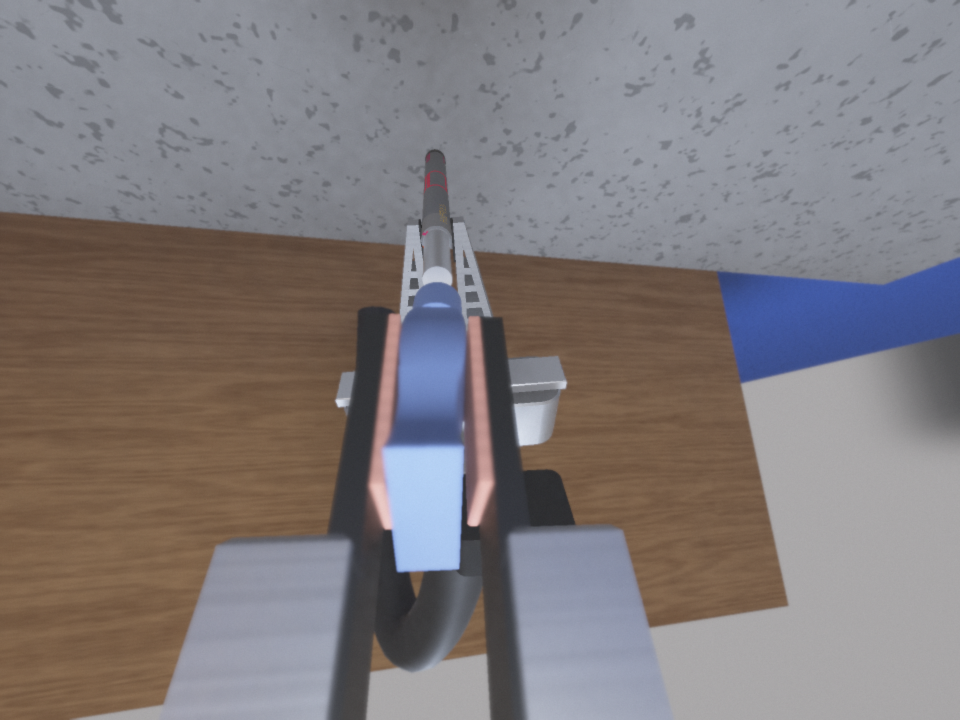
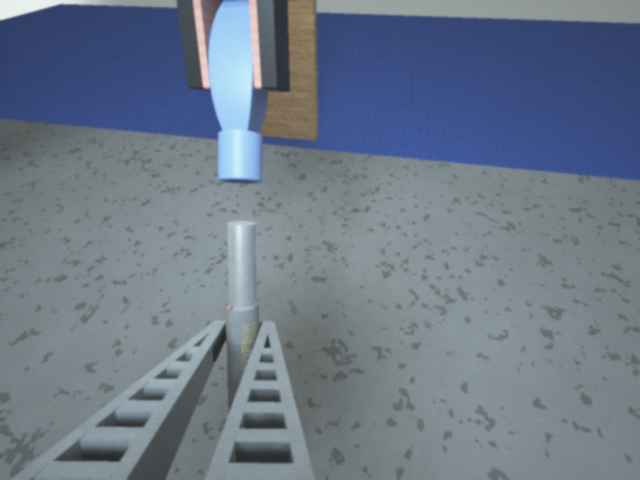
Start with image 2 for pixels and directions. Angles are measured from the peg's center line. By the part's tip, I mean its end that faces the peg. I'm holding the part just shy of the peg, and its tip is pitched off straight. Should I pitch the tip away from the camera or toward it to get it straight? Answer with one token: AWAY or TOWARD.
AWAY
